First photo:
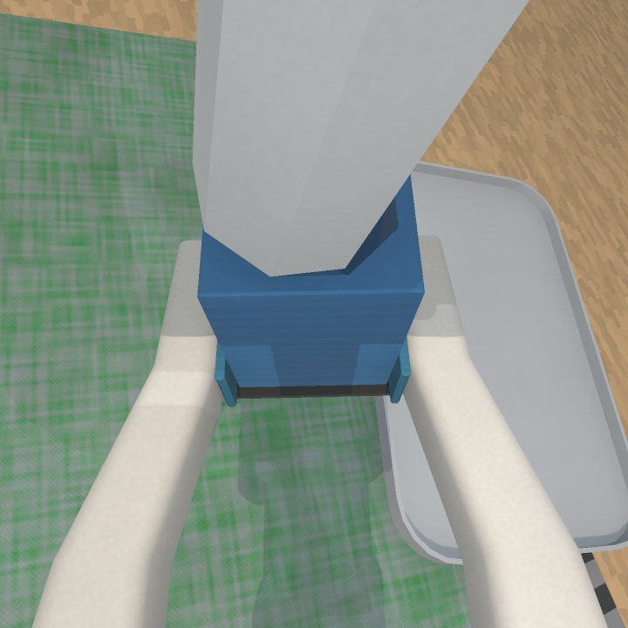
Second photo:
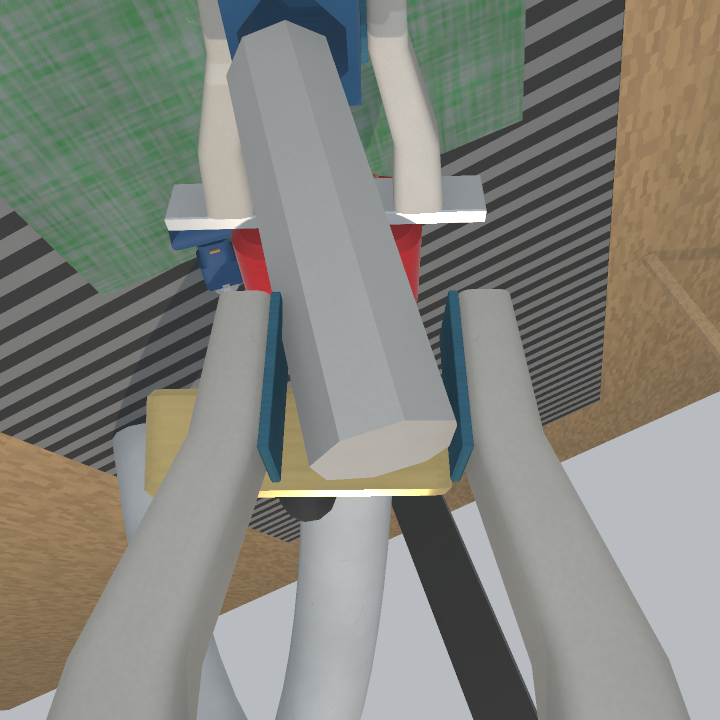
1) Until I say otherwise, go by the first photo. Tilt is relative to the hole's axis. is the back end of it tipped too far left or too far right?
right
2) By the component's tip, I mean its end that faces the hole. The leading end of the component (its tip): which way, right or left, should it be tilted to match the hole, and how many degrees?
Right, 13°
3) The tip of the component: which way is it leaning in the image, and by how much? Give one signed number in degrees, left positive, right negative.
13°
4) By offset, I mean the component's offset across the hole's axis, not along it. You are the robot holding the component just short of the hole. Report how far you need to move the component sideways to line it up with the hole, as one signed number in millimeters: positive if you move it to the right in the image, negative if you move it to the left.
+2.7 mm
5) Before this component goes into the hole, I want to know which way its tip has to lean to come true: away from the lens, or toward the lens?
Toward the lens
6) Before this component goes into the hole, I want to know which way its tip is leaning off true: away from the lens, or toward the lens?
Away from the lens
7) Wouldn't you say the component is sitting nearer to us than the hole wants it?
Yes
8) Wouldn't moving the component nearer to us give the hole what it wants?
No
